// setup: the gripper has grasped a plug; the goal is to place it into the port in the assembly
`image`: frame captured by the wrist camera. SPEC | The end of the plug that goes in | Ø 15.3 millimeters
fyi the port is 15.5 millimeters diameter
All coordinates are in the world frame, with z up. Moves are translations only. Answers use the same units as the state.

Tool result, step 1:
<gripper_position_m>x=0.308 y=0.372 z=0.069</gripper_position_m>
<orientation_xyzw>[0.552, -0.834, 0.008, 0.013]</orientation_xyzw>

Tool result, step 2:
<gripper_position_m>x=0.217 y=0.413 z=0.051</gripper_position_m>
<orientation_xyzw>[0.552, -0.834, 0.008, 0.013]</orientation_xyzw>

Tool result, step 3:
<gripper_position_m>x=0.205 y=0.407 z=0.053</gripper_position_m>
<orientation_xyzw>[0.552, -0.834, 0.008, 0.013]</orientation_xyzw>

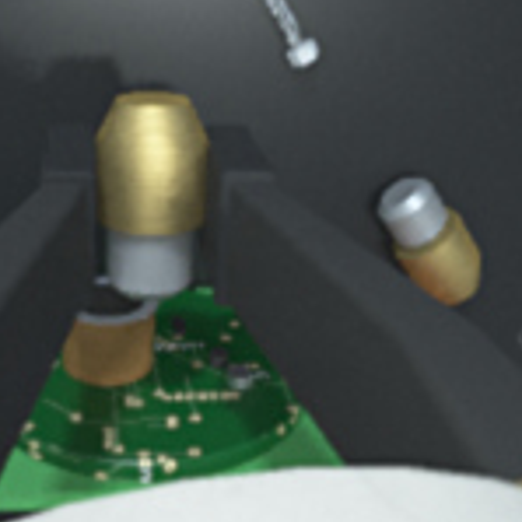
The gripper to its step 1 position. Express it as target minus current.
x=0.103 y=-0.035 z=0.016
